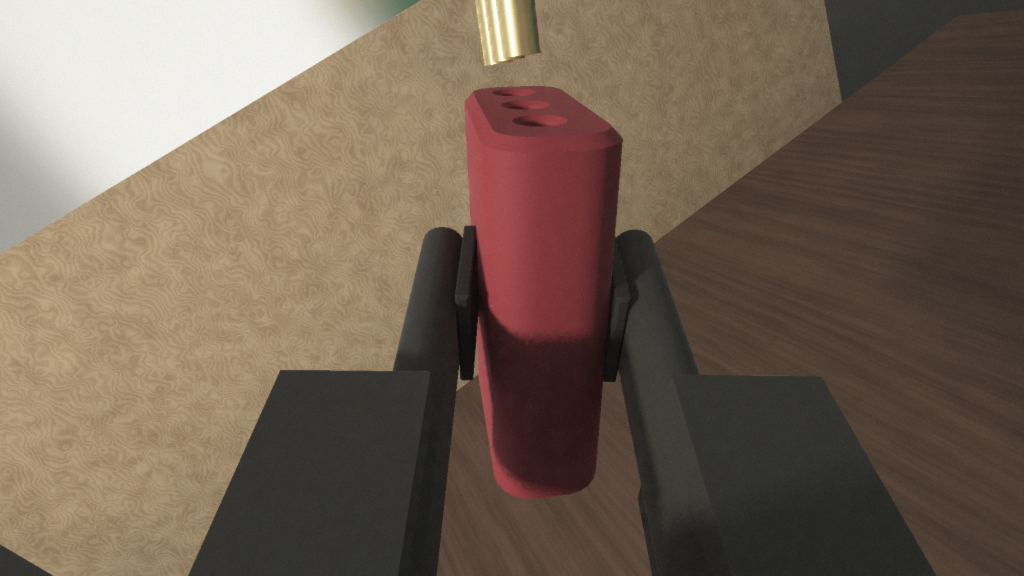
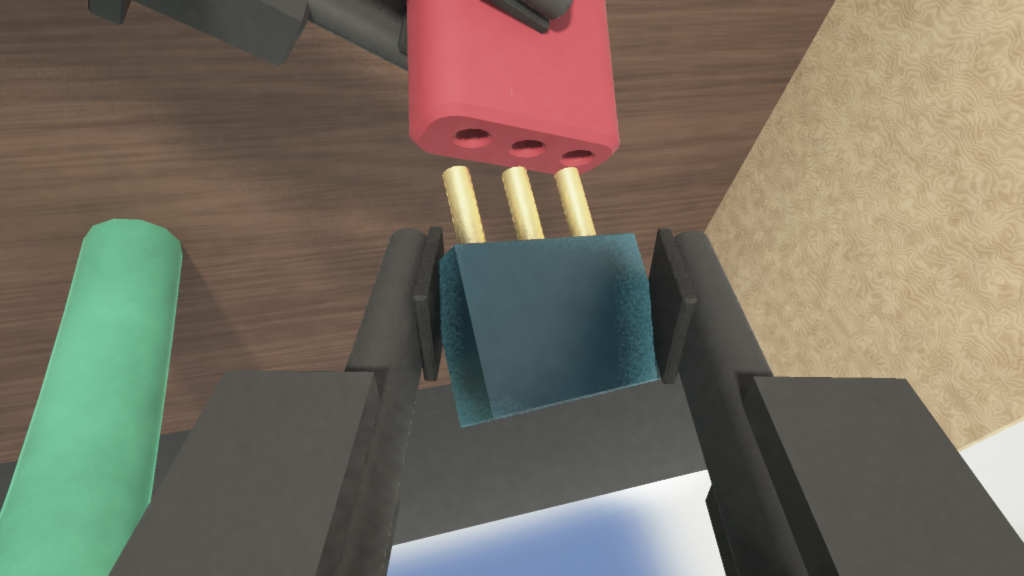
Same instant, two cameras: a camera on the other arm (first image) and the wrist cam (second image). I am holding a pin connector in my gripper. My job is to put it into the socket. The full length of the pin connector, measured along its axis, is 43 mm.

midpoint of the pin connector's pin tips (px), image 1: (509, 60)
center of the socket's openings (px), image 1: (525, 104)
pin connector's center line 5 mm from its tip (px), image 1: (504, 22)
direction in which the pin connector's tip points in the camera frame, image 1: [0.14, 0.93, 0.35]
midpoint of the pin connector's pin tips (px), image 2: (513, 172)
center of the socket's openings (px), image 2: (527, 148)
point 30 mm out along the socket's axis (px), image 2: (536, 295)
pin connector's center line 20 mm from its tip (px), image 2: (539, 272)
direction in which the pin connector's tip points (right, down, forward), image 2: [-0.23, -0.95, 0.22]
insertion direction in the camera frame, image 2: [-0.05, -0.98, 0.20]
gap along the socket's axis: 7 mm
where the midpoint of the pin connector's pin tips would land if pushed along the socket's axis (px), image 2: (511, 137)
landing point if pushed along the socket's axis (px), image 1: (509, 111)
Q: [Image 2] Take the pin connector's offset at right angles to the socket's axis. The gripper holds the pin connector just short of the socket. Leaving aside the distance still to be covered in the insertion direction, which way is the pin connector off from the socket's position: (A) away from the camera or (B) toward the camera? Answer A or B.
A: B
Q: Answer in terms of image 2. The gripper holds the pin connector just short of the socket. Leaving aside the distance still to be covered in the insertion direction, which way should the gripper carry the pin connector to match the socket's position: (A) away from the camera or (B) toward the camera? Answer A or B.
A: A
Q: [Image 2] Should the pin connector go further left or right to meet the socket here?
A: right
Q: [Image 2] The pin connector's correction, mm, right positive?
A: 3 mm
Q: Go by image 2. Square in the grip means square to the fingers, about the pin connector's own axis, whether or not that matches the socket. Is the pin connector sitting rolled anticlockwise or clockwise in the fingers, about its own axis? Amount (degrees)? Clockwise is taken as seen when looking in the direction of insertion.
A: clockwise, 28°
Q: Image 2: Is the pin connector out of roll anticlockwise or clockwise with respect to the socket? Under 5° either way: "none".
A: none
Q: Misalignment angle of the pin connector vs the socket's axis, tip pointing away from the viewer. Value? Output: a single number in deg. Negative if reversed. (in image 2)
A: 1
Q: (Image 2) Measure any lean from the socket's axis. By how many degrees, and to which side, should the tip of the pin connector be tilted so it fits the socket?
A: 10° to the right
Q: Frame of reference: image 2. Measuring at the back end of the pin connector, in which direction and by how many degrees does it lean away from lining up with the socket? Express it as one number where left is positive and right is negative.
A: -10°
